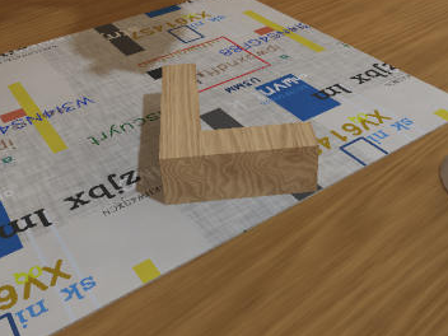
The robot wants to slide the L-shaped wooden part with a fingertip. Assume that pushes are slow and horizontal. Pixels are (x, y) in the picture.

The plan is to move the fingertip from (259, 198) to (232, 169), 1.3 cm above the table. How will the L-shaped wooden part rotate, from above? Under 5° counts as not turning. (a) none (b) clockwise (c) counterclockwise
a
